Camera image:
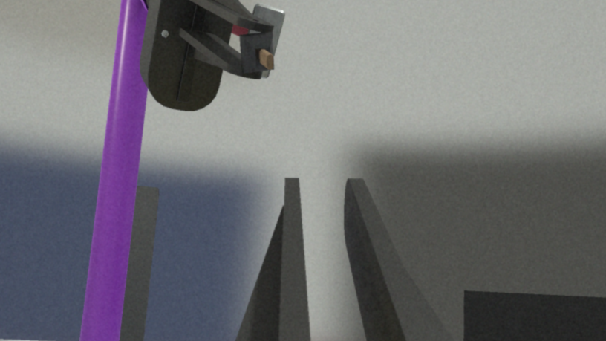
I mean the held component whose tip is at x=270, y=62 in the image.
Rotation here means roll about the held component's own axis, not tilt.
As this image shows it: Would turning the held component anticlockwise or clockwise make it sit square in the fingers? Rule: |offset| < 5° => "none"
Clockwise

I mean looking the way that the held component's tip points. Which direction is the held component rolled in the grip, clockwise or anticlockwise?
Clockwise

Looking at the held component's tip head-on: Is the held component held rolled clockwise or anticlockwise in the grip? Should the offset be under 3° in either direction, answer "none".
Anticlockwise

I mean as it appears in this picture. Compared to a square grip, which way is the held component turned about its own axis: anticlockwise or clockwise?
Anticlockwise
